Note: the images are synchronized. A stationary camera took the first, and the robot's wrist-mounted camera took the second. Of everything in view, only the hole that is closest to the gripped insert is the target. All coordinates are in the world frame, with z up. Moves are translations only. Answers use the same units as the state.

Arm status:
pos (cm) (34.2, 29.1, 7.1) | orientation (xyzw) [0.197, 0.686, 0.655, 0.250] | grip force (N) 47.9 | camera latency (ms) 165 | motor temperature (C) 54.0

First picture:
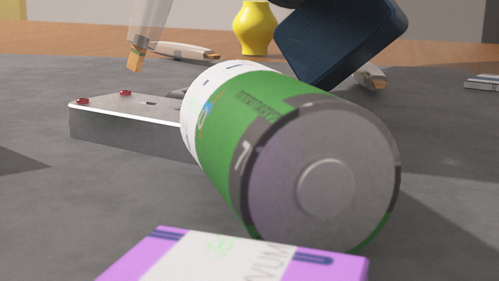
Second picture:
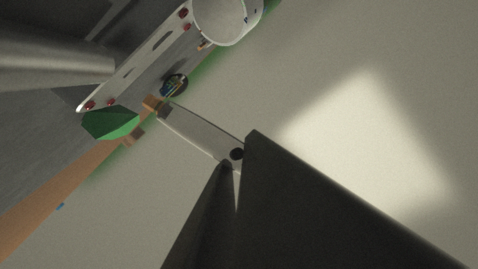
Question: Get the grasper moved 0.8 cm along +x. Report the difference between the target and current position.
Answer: (0.8, 0.0, 0.0)
